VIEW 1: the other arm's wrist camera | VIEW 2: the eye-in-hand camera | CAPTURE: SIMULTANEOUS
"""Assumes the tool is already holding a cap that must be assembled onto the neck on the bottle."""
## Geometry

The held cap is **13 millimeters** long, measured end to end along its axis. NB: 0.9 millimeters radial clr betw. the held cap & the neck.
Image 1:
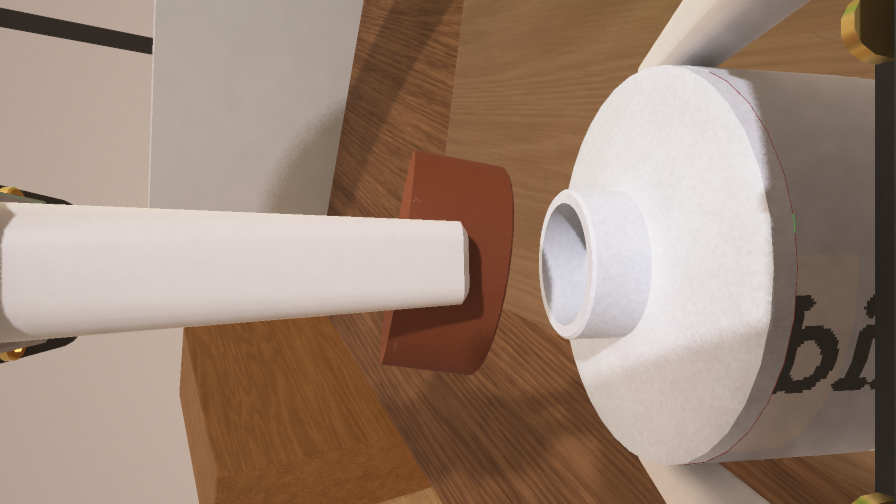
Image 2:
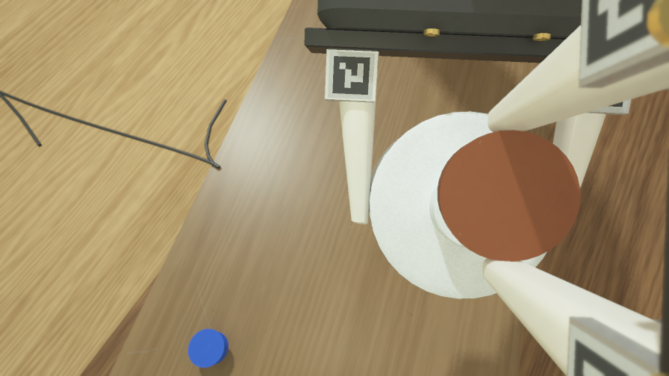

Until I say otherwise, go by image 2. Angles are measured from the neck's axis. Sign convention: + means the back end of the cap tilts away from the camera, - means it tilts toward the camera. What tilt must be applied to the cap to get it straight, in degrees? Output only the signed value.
+9
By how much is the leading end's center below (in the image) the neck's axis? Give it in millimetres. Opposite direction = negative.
-6
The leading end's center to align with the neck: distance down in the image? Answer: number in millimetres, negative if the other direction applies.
6
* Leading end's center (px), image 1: [482, 270]
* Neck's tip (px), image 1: [562, 264]
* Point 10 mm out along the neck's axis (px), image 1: [505, 264]
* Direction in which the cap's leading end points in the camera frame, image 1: [0.98, 0.16, 0.16]
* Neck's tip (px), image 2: [475, 209]
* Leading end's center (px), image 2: [496, 193]
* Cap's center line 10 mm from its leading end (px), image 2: [504, 195]
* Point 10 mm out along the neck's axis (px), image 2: [485, 212]
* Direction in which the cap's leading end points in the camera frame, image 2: [0.20, -0.04, 0.98]
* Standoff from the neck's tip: 15 mm
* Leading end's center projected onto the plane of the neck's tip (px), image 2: [479, 190]
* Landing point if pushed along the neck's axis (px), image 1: [575, 269]
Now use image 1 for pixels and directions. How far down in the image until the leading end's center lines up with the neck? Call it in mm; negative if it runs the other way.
-1
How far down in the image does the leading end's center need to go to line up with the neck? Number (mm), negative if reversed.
-1
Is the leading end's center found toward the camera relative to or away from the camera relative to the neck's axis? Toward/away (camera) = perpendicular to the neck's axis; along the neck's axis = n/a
Toward
